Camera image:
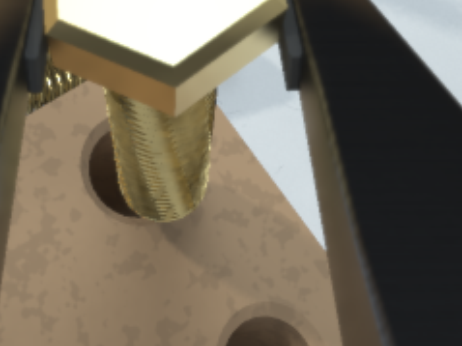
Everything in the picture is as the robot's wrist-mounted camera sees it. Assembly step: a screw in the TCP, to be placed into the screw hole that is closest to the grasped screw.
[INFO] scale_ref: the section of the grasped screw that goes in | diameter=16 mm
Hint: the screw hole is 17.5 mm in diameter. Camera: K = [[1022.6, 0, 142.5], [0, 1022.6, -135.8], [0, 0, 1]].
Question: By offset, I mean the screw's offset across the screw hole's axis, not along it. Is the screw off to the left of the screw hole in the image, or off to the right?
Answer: It's off to the right.

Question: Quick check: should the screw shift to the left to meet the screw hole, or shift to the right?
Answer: It should shift to the left.

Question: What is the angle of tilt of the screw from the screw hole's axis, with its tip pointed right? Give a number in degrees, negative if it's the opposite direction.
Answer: 16

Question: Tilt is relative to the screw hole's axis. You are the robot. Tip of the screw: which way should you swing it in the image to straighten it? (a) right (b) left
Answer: b

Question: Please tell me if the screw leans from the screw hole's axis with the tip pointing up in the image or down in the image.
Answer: Up

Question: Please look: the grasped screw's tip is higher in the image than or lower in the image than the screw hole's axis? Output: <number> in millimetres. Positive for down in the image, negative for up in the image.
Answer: 4.8

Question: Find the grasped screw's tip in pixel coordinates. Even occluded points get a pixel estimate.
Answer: (162, 178)

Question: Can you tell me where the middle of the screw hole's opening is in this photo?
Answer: (136, 167)

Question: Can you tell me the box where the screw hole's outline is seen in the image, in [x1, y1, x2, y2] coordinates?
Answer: [90, 122, 181, 214]

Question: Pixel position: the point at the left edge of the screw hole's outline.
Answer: (90, 162)

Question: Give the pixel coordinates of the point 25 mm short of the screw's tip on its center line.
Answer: (162, 135)

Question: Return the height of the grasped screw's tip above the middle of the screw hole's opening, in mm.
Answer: 8.5

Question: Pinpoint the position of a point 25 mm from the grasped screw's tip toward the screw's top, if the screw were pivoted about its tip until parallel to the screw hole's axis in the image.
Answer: (205, 125)

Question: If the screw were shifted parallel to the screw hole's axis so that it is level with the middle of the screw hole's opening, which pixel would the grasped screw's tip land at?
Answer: (150, 193)
